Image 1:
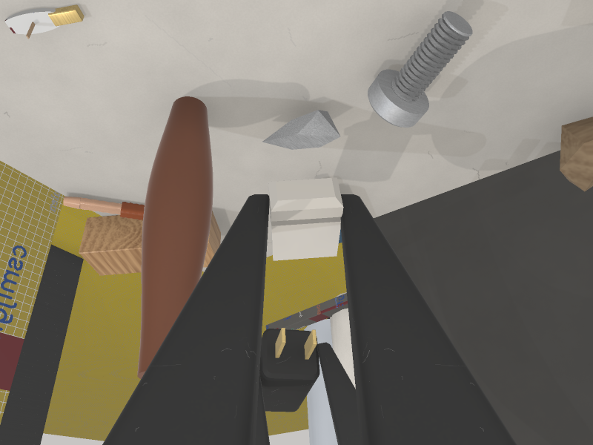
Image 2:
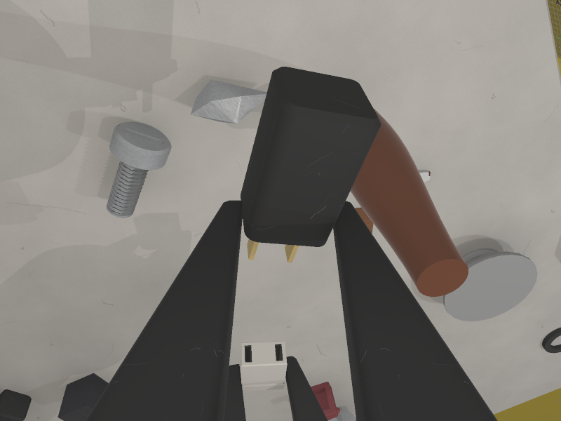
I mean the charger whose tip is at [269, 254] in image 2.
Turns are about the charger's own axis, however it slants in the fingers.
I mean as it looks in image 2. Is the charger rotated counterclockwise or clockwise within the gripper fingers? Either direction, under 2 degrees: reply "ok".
counterclockwise
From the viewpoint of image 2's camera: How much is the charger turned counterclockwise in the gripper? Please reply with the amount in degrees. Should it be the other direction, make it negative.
8.1
